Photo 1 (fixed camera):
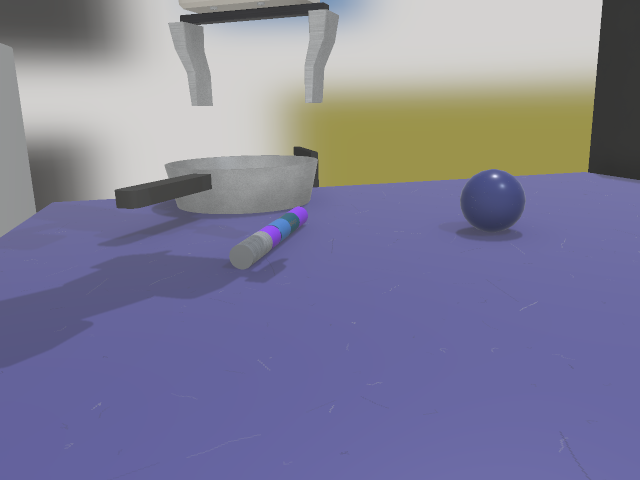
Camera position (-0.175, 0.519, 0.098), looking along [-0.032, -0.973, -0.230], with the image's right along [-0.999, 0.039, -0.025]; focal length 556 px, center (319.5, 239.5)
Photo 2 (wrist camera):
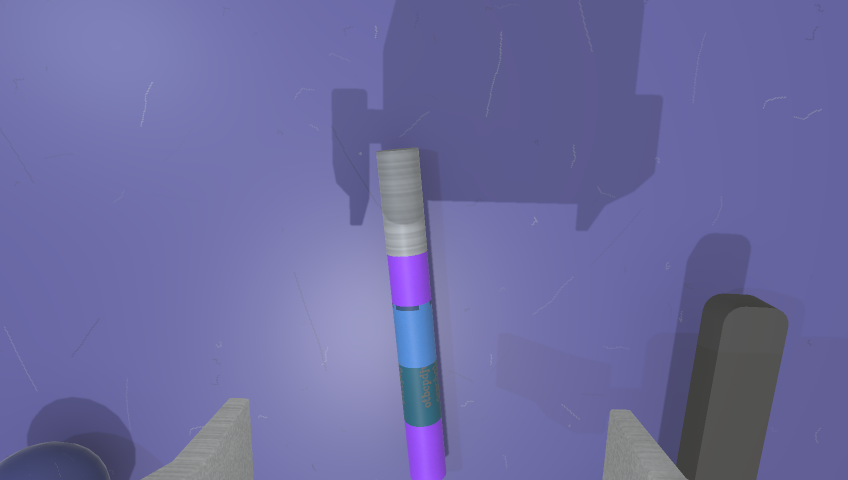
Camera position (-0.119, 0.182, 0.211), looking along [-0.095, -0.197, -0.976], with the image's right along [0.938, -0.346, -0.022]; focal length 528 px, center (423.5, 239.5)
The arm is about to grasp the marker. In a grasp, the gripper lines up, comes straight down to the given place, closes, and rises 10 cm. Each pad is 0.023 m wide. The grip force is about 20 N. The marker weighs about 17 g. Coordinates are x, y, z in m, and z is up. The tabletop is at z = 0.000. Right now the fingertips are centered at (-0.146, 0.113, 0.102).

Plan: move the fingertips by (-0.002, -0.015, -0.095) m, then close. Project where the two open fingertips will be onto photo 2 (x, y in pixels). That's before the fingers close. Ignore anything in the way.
(339, 337) and (537, 343)

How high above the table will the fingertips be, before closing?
0.007 m

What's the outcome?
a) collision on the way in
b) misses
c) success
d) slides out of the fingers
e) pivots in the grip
c

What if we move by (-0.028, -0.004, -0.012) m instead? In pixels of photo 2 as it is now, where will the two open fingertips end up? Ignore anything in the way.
(174, 459) and (488, 469)
